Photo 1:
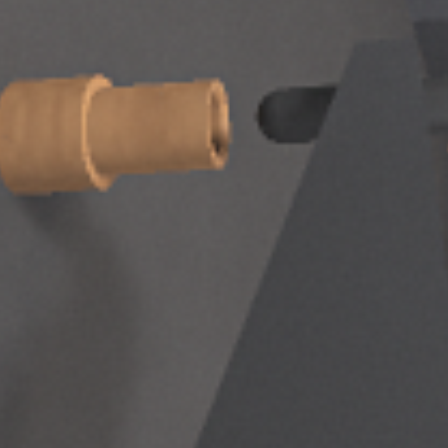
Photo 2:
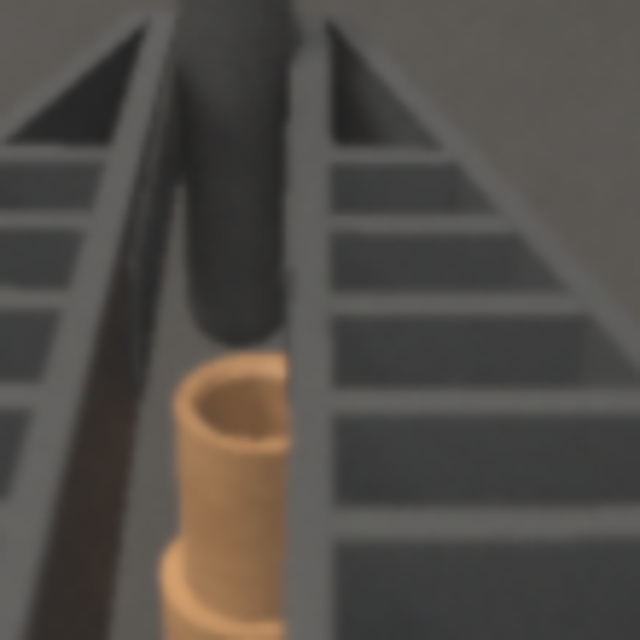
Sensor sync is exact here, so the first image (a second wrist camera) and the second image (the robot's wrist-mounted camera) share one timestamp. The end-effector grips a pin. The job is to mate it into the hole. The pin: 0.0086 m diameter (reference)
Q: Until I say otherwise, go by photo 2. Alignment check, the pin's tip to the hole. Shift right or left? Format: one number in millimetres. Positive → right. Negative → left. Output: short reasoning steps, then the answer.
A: Leading end at (240, 339), hole at (258, 401)
Gap along the axis ≈ 6.7 mm
Pushed straight in, it lands at (242, 406)
Its miss has a component of 17.0 px left
Scale that way ≈ 12.06 px/mm
Offset = 17.0 / 12.06 = 1.4 mm
=> 1.4
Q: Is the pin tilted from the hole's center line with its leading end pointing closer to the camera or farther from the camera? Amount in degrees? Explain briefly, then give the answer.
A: Leading end at (240, 339)
20 mm back along its center line: (236, 116)
If it were straight, that would be at (236, 116)
The difference has a component of 0.0 px closer to the camera
At about 5.86 px/mm, that's 0.0 / 5.86 = 0.0 mm
Its back end leans asin(0.0 / 20) = 0° that way
=> 0°
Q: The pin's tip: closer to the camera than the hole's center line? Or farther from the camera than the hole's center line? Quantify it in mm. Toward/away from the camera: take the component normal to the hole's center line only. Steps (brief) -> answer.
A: Photo 2: leading end at (240, 339), hole at (258, 401)
Photo 1: leading end at (257, 118), hole at (218, 124)
Let g be the gap along the axis, d the offset away from photo 2's camera, and s the offset to the right in photo 2
s ≈ -1.4 mm
In photo 2 it looks 5.0 mm out along the axis: 0.81 g + 0.58 d = 5.0
In photo 1 it looks -0.5 mm across the axis (down is positive): -0.68 d + 0.74 s = -0.5
Solving: g = 6.7 mm, d = -0.8 mm
=> 0.8 mm closer
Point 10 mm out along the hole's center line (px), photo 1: (280, 119)
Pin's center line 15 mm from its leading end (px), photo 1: (352, 111)
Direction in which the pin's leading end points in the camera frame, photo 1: [-1.00, 0.07, 0.07]
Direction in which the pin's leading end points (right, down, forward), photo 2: [-0.01, 0.90, 0.44]
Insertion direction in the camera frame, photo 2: [-0.01, 0.90, 0.44]
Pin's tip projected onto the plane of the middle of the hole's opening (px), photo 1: (216, 120)
